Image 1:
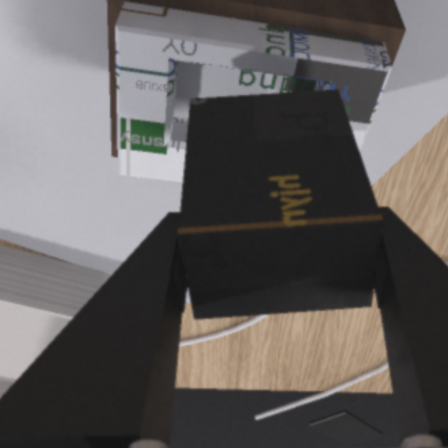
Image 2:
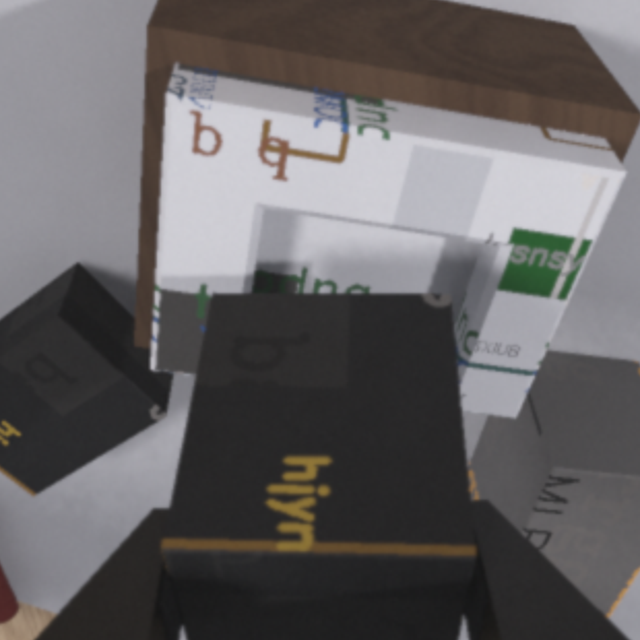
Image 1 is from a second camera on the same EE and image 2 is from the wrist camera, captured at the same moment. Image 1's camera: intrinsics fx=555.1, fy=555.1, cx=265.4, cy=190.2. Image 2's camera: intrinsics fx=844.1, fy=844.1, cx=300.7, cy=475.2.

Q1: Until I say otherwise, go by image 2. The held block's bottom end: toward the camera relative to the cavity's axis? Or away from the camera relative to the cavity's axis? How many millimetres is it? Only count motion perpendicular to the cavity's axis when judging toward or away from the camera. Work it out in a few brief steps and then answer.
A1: Image 2: leading end at (331, 351), cavity at (366, 303)
Image 1: leading end at (266, 133), cavity at (243, 115)
Let g be the gap along the axis, d the offset away from image 2's camera, and s the offset to the right in image 2
s ≈ -6.8 mm
In image 2 it looks 7.4 mm out along the axis: 0.54 g + 0.84 d + 0.03 s = 7.4
In image 1 it looks 4.7 mm out along the axis: 0.59 g - 0.8 d + 0.14 s = 4.7
Solving: g = 11.7 mm, d = 1.5 mm
Final answer: away, 1.5 mm
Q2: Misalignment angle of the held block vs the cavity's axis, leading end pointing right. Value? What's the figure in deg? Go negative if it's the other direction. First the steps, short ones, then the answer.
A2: Leading end at (331, 351)
50 mm back along its center line: (319, 596)
If it were straight, that would be at (342, 575)
The difference has a component of 25.6 px left
At about 7.53 px/mm, that's 25.6 / 7.53 = 3.4 mm
Its back end leans asin(3.4 / 50) = 4° that way, so its leading end points right
Final answer: 4
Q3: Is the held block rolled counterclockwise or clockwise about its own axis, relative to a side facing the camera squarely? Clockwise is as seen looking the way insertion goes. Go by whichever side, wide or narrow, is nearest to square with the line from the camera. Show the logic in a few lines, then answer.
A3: Across its leading end, its midline runs from (223, 350) to (441, 352)
Square to the camera, that would run from (222, 346) to (440, 356)
So it's rolled about 3° counterclockwise
Final answer: counterclockwise
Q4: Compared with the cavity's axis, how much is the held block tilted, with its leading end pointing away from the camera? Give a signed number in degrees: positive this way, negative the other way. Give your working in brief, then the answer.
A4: If it were straight, the held block would be seen about 36° from end-on
It's seen about 41° from end-on
Its back end leans 41 - 36 = 5° away from the camera, so its leading end points toward the camera
Final answer: -5
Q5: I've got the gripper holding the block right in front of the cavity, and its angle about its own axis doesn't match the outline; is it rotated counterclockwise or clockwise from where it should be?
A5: It's rotated 12° counterclockwise from where it should be.
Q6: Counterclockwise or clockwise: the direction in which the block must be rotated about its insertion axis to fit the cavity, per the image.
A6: clockwise
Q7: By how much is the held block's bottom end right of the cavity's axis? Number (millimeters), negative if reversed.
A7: -6.8
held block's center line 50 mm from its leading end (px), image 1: (281, 266)
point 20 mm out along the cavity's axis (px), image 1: (241, 160)
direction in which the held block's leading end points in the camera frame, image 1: [-0.06, -0.62, 0.78]
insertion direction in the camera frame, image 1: [0.00, -0.69, 0.72]
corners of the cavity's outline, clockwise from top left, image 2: (263, 213), (501, 250), (454, 379), (242, 350)
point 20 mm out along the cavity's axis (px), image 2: (373, 369)
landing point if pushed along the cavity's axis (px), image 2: (329, 314)
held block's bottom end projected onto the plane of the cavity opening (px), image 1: (266, 109)
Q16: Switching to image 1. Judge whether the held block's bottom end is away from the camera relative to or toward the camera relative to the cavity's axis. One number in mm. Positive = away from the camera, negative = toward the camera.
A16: -2.5
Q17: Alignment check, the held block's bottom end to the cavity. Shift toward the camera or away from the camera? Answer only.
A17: away
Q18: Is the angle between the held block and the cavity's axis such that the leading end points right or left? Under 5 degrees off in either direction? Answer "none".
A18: none
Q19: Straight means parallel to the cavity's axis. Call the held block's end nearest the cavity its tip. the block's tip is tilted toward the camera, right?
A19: no
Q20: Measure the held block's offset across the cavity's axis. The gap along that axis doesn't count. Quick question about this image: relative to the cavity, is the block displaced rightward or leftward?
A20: It's displaced rightward.
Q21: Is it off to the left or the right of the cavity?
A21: right
